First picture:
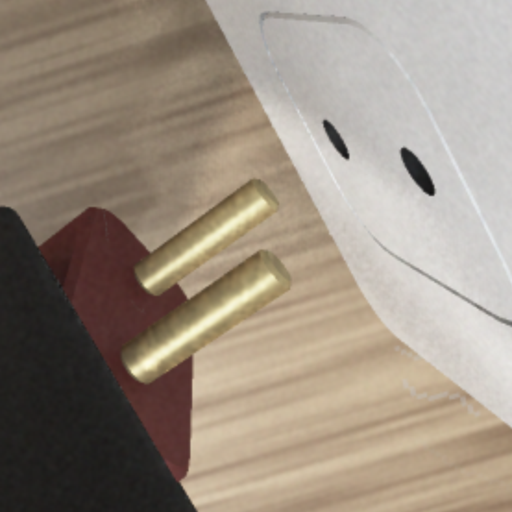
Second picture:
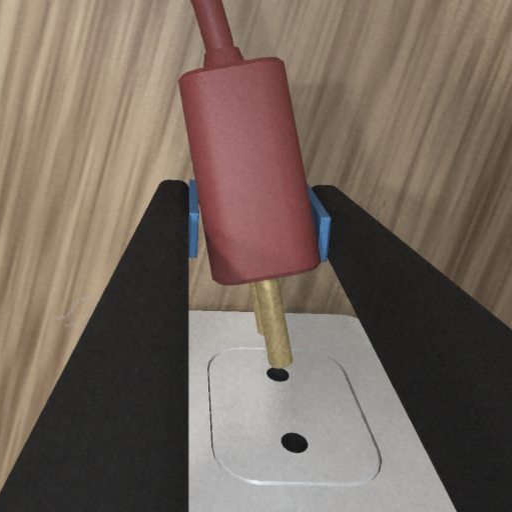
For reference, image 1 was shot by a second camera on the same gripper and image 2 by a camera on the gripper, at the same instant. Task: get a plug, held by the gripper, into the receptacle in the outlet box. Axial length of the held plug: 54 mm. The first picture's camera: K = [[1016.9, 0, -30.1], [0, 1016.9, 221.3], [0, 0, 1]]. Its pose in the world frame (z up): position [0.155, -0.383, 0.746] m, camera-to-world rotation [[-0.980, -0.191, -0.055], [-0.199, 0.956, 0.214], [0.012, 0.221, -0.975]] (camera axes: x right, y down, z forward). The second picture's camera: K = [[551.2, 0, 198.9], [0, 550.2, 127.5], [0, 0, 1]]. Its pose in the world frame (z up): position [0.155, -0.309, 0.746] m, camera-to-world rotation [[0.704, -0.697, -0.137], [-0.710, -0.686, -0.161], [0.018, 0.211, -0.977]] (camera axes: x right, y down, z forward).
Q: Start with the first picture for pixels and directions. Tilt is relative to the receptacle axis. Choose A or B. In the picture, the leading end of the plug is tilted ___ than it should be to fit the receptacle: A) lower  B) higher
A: B
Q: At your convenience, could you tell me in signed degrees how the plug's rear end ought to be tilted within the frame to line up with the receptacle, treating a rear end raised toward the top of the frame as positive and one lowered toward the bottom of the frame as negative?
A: +6°
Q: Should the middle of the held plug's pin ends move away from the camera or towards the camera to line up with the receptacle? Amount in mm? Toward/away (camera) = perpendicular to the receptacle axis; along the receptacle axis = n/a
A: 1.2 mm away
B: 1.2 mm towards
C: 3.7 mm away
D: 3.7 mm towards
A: D
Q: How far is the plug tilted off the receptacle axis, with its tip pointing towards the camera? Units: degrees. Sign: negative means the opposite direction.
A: +19
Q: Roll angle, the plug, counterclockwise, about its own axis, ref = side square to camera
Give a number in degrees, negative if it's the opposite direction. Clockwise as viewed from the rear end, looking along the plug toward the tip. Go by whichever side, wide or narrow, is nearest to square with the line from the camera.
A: -20
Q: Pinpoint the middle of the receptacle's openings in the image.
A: (372, 154)
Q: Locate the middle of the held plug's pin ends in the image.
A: (273, 225)
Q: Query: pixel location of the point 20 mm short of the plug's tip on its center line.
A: (118, 335)
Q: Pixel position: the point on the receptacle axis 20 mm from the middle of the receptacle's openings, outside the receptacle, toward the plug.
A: (185, 260)
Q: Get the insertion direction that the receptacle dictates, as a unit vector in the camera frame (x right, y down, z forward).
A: [0.86, -0.50, -0.10]
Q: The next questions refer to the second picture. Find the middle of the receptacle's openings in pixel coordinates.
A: (285, 405)
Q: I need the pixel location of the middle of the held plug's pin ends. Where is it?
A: (274, 347)
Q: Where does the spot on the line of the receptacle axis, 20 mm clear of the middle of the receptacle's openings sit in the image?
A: (293, 313)
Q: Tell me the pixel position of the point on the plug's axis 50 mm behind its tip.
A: (230, 100)
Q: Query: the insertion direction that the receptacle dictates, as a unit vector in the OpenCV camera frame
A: [-0.04, 0.98, 0.21]
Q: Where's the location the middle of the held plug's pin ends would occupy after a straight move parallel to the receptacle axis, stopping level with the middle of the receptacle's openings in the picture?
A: (270, 394)
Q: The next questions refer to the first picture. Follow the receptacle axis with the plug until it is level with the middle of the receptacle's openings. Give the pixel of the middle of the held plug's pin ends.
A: (371, 170)
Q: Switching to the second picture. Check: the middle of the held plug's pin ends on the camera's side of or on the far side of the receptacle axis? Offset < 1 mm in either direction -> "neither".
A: far side
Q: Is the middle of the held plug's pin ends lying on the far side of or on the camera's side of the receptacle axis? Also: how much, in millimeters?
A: far side, 2.5 mm
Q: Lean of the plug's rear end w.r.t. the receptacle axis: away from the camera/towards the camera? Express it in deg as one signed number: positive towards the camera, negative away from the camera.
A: -14
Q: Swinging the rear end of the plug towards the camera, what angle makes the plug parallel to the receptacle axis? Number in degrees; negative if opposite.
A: +14
